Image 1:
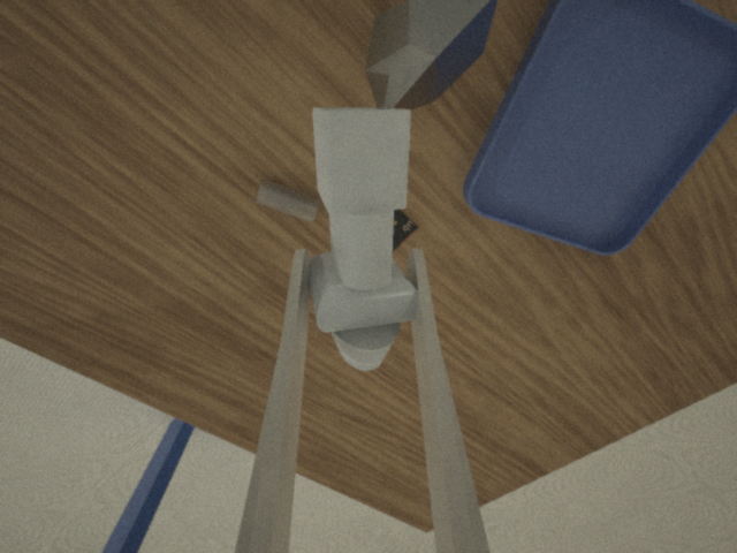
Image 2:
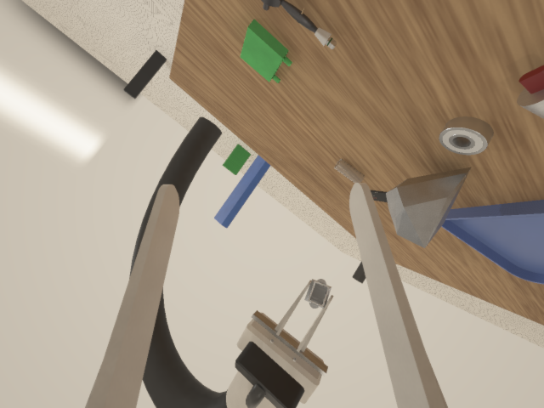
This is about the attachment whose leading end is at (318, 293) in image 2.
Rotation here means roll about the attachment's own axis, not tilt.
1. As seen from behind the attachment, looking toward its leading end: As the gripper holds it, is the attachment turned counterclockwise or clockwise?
Clockwise
